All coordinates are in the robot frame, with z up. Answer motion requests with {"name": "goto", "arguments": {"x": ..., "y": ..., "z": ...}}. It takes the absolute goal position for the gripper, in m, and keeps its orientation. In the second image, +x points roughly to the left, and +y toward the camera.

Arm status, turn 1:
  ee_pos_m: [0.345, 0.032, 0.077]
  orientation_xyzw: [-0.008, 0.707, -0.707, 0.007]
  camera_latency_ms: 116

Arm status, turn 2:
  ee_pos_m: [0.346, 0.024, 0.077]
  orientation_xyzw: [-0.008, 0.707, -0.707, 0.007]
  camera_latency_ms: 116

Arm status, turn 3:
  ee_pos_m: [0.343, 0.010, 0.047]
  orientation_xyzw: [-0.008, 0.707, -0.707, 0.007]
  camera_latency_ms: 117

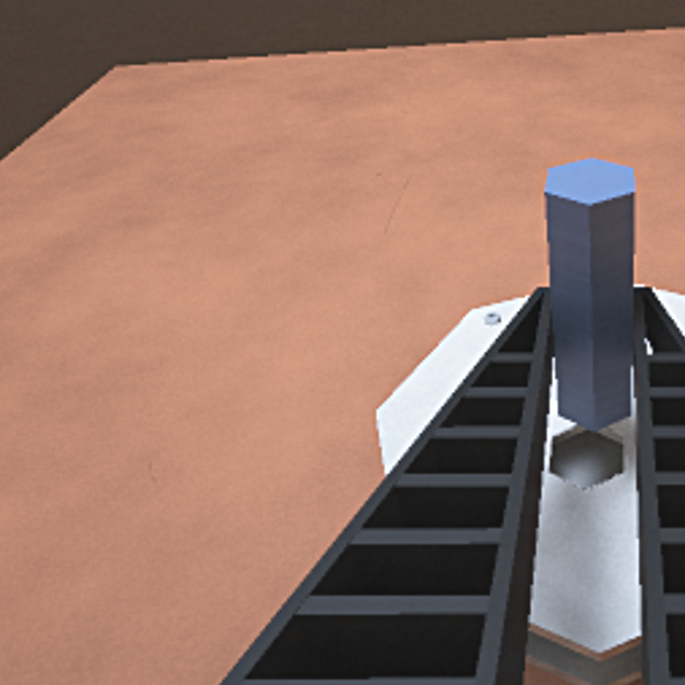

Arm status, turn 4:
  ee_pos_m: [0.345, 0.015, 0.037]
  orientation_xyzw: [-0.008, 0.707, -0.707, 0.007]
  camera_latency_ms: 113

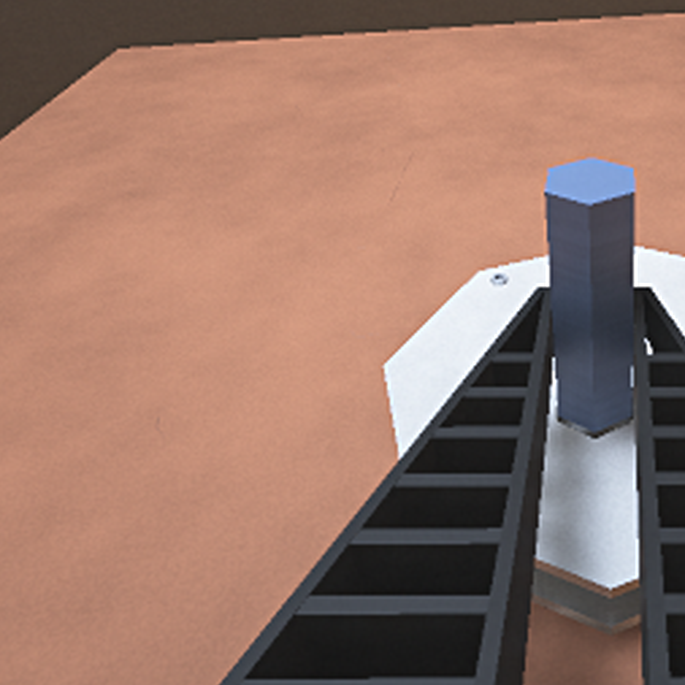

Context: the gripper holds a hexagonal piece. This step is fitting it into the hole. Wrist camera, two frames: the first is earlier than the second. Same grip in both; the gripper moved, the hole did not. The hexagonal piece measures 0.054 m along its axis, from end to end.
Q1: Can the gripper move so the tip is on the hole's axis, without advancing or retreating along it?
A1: {"name": "goto", "arguments": {"x": 0.345, "y": 0.015, "z": 0.037}}
